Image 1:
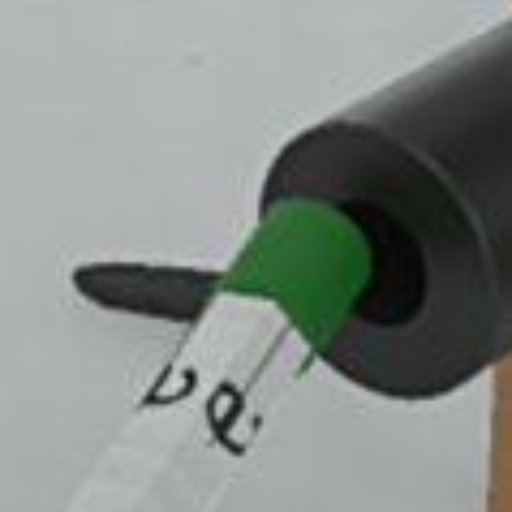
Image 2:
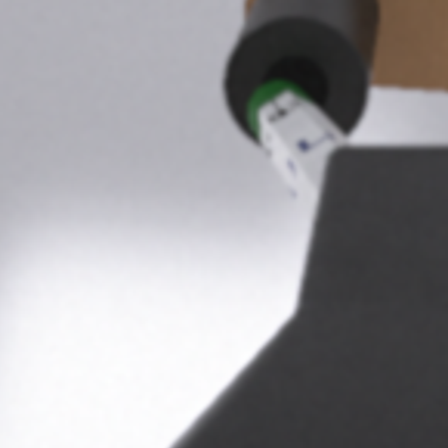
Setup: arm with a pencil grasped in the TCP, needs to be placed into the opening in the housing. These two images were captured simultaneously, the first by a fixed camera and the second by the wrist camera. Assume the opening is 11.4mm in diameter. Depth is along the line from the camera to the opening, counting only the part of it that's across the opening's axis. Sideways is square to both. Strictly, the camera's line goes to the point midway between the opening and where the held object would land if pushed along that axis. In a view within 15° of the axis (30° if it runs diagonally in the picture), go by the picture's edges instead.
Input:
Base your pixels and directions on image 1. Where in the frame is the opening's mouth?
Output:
(371, 264)

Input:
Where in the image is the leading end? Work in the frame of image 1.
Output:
(320, 240)

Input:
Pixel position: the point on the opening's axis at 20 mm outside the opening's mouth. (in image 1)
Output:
(220, 356)

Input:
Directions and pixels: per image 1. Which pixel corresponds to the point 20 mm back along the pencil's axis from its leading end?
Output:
(216, 395)

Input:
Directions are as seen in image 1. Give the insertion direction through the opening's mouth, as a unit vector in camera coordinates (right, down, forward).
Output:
[0.65, -0.29, 0.70]

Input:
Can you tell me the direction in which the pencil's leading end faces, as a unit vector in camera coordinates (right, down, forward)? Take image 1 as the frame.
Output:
[0.45, -0.55, 0.71]

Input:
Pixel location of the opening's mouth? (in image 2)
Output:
(295, 87)

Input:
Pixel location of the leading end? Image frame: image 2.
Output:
(277, 110)

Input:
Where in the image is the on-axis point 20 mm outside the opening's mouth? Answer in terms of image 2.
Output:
(282, 134)

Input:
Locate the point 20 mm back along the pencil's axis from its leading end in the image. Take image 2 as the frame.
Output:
(294, 132)

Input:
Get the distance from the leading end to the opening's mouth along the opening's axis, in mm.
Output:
3.3 mm

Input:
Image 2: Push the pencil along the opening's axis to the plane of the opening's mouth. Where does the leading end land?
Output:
(279, 103)

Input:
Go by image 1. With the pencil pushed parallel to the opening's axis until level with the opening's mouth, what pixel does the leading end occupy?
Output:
(344, 225)

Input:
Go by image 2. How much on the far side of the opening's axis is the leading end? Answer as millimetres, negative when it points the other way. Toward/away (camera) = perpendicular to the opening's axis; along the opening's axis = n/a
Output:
3.5

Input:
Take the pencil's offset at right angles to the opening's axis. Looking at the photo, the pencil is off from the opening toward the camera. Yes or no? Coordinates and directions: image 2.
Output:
No

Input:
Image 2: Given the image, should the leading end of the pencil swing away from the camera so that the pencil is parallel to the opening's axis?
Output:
No

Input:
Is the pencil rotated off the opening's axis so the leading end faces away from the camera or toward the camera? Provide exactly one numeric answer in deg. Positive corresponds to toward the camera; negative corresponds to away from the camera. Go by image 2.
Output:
-16

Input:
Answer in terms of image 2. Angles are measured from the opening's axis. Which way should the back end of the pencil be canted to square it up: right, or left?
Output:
It should be canted left.

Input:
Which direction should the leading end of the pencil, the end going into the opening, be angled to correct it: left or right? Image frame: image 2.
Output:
right
